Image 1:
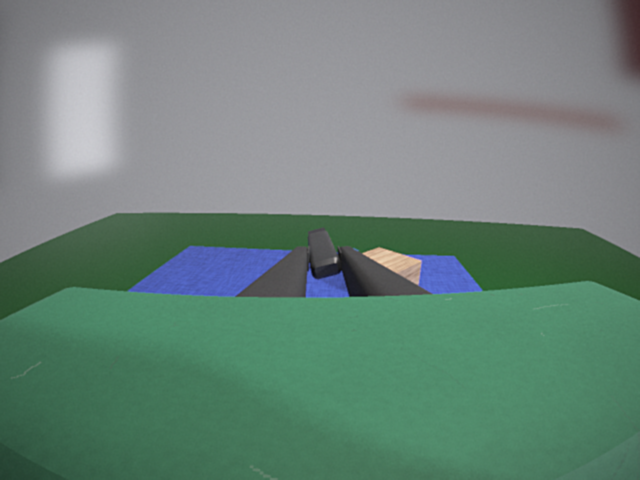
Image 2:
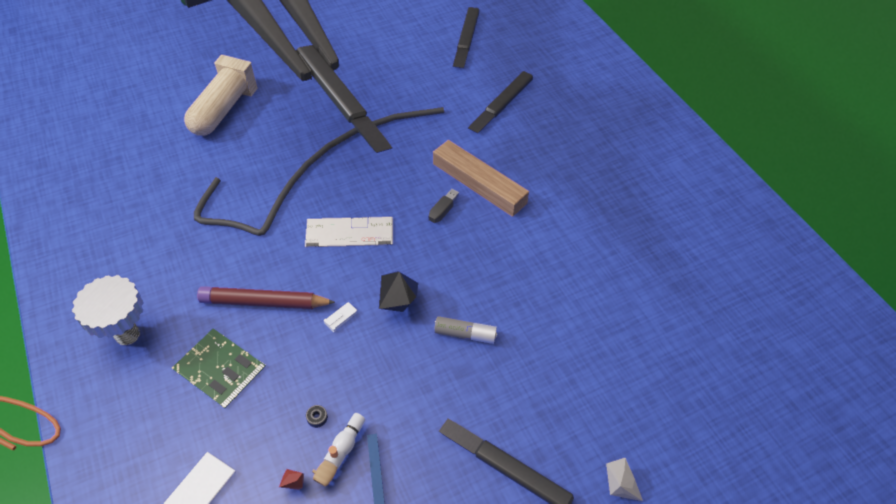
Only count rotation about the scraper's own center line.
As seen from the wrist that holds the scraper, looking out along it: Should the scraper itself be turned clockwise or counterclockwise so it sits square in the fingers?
Clockwise

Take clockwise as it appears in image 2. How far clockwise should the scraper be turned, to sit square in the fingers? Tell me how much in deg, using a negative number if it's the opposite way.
-14

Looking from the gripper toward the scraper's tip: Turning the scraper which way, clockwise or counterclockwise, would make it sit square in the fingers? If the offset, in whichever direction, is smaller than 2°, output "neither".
Clockwise

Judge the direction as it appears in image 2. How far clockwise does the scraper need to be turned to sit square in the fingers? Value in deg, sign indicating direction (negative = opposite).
-14
